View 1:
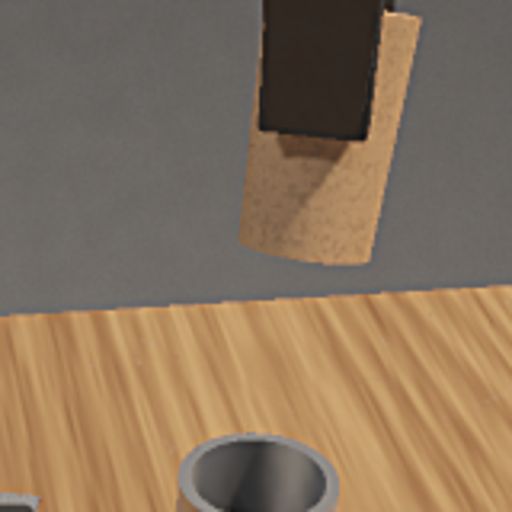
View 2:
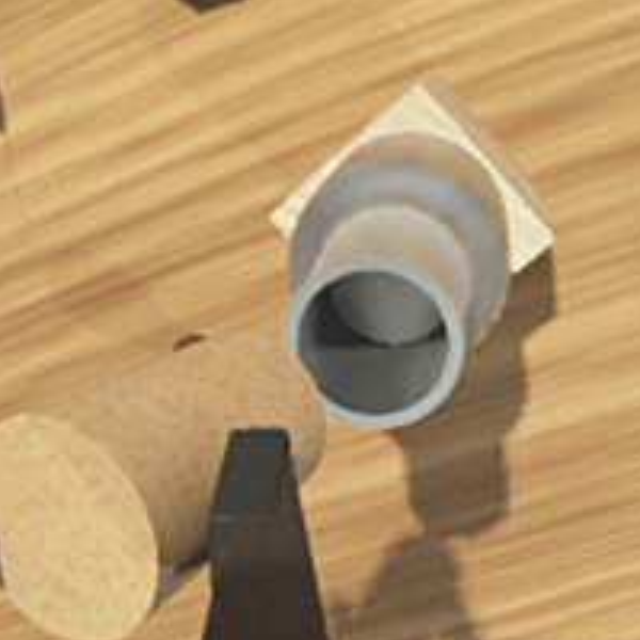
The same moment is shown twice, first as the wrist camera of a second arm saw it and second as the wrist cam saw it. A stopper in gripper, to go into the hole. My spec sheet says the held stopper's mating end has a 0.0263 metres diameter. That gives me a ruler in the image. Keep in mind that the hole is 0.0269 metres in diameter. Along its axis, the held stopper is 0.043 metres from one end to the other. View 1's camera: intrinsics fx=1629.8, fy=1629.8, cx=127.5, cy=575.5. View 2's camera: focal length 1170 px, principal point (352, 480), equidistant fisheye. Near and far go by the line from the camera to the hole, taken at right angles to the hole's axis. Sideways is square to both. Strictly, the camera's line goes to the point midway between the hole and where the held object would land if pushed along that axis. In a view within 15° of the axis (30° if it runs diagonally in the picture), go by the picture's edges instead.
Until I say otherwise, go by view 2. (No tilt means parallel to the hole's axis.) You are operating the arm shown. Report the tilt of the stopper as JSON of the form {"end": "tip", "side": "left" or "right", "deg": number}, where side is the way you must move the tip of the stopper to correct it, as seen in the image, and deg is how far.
{"end": "tip", "side": "left", "deg": 18}
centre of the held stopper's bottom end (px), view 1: (303, 249)
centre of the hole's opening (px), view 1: (258, 478)
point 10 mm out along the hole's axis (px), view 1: (262, 437)
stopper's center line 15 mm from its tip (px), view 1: (316, 168)
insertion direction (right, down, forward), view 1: [-0.03, 0.77, 0.64]
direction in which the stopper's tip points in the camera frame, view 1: [-0.12, 0.92, 0.36]
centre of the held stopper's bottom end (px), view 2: (248, 416)
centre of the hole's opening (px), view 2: (372, 344)
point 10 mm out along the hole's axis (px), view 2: (366, 362)
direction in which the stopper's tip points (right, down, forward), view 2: [0.43, -0.34, 0.83]
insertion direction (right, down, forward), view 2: [0.12, -0.41, 0.90]
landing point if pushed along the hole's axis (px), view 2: (298, 326)
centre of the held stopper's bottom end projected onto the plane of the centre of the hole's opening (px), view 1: (282, 443)
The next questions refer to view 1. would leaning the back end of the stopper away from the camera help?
no
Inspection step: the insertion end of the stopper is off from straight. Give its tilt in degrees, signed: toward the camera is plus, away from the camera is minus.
19°
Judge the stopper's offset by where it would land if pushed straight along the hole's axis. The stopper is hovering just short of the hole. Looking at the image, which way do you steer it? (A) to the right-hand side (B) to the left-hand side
B
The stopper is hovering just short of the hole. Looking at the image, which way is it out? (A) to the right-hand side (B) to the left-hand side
A
